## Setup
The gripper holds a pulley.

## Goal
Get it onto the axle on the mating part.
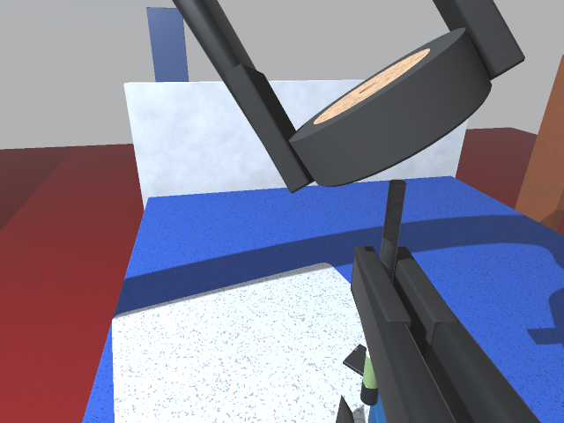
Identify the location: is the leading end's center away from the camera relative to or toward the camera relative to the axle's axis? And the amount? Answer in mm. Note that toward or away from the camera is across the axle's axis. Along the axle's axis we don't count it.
Toward, 3.9 mm
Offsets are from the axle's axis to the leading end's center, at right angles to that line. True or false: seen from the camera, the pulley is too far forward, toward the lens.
True
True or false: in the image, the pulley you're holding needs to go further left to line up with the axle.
False
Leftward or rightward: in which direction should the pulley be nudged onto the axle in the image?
Rightward
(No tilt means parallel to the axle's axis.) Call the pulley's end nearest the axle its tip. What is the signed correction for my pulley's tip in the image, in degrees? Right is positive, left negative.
-34°
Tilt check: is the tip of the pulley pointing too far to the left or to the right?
right
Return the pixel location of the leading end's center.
(394, 135)
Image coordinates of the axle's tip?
(398, 181)
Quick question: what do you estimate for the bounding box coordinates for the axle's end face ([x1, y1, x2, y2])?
[389, 178, 406, 183]
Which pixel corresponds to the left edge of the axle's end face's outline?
(389, 180)
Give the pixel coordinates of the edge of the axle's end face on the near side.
(397, 183)
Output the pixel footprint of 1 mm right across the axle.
3.5
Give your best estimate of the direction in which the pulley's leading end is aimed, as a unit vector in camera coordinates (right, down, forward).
[0.56, 0.80, 0.24]
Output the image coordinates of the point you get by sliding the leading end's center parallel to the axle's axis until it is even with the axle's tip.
(388, 183)
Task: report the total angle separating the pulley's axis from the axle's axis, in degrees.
35°
